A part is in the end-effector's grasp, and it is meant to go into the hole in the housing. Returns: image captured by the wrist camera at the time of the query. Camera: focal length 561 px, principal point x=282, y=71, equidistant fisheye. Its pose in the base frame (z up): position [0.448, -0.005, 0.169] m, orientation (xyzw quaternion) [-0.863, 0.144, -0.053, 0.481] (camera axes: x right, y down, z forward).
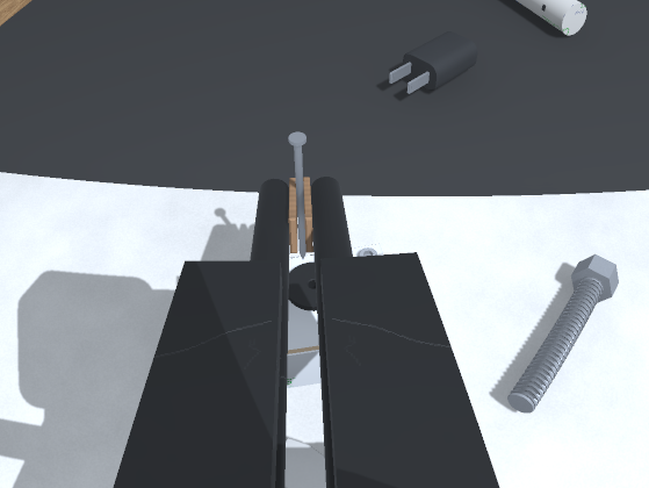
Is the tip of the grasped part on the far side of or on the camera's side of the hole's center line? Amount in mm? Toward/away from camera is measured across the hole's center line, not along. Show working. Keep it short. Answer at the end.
Tip at x=303, y=259, hole at x=313, y=283
Gap along the axis ≈ 11.3 mm
Pushed straight in, it lands at x=303, y=281
Its miss has a component of 2.9 px away from the camera
Scale that way ≈ 2.54 px/mm
Offset = 2.9 / 2.54 = 1.1 mm
Answer: Far side, 1.1 mm
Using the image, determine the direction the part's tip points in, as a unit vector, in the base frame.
[0.00, -0.02, -1.00]
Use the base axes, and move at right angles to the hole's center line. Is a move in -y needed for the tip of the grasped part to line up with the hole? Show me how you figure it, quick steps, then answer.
Move right ≈ 3.0 mm, along [0.95, -0.31, 0.00]
Move away from the camera ≈ -1.1 mm, along [0.31, 0.95, 0.00]
y: 3.0 × -0.31 + -1.1 × 0.95 = -2.0 mm
Answer: Yes
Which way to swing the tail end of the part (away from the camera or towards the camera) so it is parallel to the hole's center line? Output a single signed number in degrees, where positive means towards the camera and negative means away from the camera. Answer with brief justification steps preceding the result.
Tip at x=303, y=259
30 mm back along its center line: x=299, y=186
If it were straight, that would be at x=300, y=188
The difference has a component of 1.8 px away from the camera
At about 2.64 px/mm, that's 1.8 / 2.64 = 0.7 mm
Its tail end leans asin(0.7 / 30) = 1° that way, so its tip points towards the camera
Answer: 1
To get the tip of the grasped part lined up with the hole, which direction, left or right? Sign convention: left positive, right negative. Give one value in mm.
-3.0
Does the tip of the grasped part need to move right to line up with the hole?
Yes
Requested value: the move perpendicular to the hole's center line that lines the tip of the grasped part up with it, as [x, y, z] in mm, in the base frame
[2.5, -2.0, 0.0]
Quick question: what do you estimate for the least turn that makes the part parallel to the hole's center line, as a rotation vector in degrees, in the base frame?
[1, 0, 0]
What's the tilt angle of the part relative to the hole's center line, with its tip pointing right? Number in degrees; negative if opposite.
0
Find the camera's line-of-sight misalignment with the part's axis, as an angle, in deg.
40°
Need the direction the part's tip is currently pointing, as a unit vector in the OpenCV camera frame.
[0.05, 0.86, 0.51]
